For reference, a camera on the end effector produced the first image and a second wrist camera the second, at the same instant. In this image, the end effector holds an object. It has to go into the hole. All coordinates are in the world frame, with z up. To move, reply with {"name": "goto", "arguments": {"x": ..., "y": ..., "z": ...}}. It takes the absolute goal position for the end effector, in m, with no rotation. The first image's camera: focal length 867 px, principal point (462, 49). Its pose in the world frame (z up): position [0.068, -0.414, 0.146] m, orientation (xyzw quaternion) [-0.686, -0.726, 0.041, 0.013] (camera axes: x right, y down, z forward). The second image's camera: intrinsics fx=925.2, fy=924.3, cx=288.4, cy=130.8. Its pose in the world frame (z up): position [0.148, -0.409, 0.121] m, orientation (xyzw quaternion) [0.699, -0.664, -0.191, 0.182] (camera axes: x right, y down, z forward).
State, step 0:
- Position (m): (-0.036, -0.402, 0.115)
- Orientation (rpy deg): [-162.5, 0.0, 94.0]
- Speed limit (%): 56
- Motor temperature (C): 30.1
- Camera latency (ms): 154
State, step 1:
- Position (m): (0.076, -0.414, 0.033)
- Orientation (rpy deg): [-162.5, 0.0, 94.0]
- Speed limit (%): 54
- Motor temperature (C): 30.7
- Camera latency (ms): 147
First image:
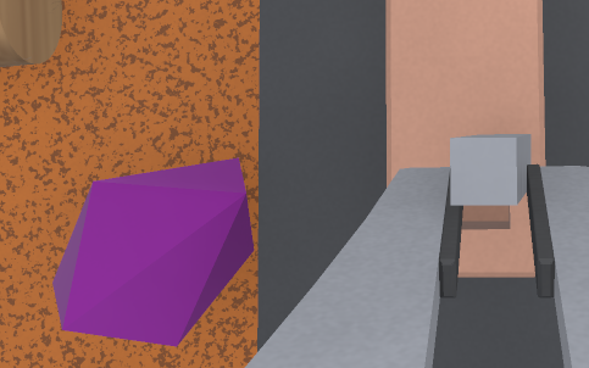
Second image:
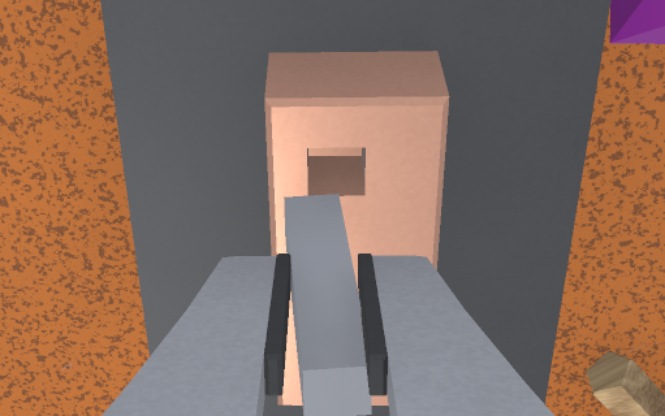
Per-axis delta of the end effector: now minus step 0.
(0.112, -0.012, -0.082)
